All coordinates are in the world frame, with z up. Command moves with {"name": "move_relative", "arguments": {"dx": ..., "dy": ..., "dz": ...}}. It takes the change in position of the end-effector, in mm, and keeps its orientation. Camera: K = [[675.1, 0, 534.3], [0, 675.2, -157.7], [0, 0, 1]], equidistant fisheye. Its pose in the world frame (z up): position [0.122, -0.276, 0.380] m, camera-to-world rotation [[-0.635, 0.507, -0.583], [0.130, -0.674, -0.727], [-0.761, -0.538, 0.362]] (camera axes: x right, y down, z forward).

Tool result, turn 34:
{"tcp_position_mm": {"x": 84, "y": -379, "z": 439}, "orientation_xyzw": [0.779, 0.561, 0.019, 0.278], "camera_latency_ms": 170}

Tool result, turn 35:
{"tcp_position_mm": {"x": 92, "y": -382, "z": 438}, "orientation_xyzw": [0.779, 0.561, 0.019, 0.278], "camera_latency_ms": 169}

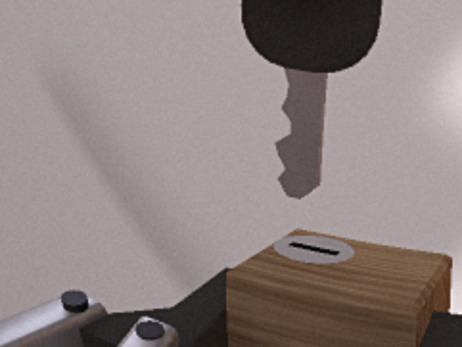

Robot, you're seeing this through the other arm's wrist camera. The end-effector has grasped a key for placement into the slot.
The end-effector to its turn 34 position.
{"name": "move_relative", "arguments": {"dx": -8, "dy": 3, "dz": 1}}
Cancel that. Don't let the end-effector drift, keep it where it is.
{"name": "move_relative", "arguments": {"dx": 0, "dy": 0, "dz": 0}}
